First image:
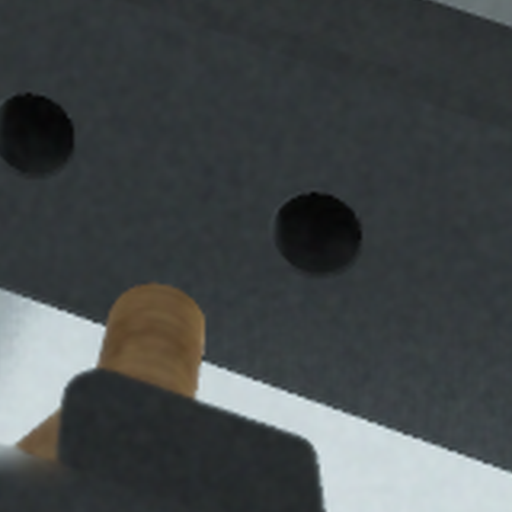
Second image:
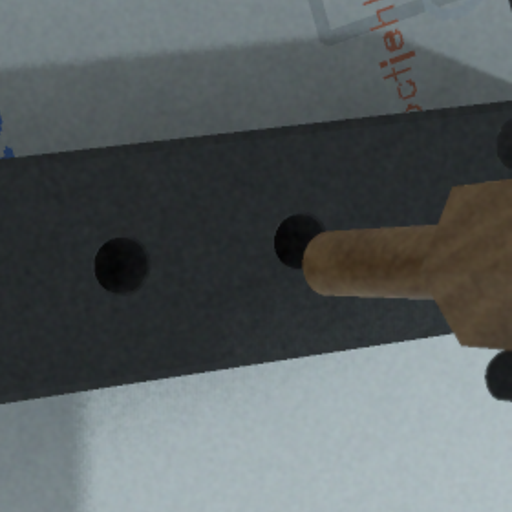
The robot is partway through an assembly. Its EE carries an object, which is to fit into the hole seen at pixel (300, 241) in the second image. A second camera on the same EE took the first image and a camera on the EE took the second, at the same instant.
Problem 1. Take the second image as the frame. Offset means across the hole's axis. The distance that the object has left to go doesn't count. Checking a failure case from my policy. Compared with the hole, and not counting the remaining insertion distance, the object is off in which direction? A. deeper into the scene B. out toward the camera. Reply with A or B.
B
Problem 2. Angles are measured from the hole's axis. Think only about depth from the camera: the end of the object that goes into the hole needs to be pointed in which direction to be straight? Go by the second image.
Away from the camera
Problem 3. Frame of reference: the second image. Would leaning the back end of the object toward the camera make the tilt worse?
No
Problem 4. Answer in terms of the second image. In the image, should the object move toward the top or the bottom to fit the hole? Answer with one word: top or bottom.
top
